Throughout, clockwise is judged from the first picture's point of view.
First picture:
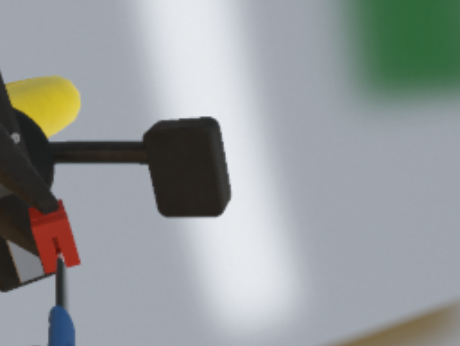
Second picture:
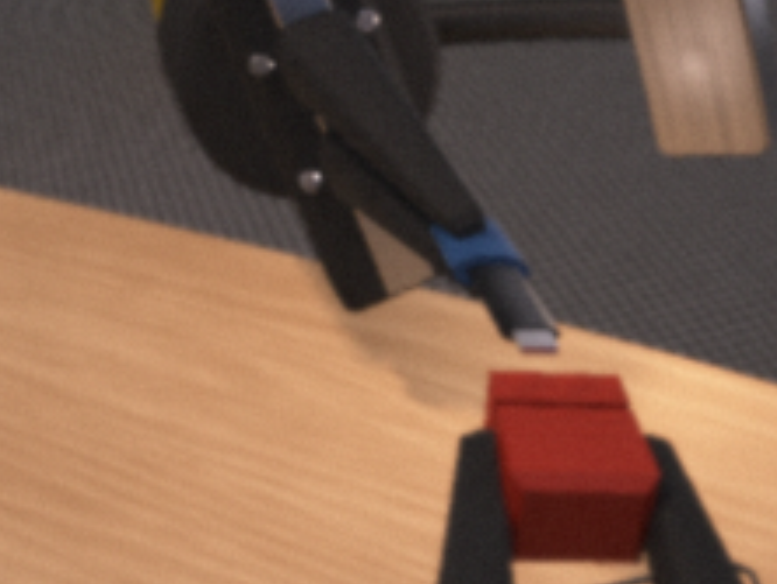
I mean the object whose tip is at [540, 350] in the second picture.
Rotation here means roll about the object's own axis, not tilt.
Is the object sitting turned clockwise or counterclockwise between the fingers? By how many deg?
counterclockwise, 22.1°
